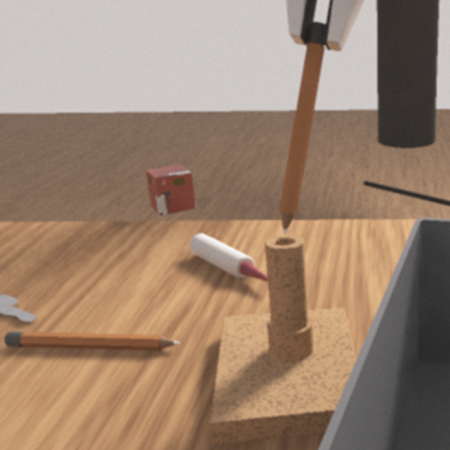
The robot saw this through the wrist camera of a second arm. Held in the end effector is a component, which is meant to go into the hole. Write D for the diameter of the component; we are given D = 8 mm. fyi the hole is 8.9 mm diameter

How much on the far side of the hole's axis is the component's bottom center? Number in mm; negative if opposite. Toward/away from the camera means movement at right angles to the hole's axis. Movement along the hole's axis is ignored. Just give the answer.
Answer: -2.8
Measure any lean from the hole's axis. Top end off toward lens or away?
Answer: away
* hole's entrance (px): (284, 241)
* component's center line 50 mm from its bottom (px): (302, 124)
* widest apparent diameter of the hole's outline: 19 px
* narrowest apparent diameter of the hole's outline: 7 px
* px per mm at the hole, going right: 2.2
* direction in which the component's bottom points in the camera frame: [-0.18, 0.98, 0.09]
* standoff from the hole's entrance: 4.6 mm
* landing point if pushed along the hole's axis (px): (284, 243)
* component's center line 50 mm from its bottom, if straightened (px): (276, 124)
